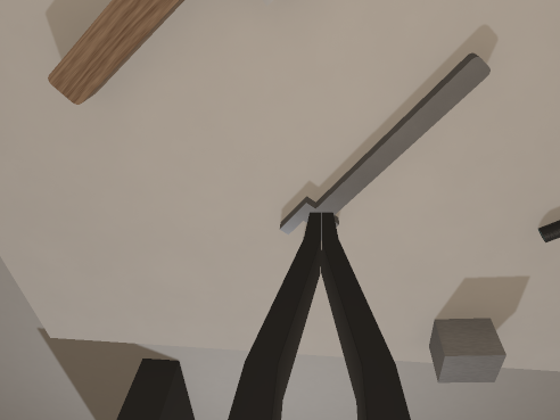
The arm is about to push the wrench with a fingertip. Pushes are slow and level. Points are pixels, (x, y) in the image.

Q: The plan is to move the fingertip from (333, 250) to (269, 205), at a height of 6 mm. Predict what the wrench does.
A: It slides, and turns clockwise by about 30° (seen from above).
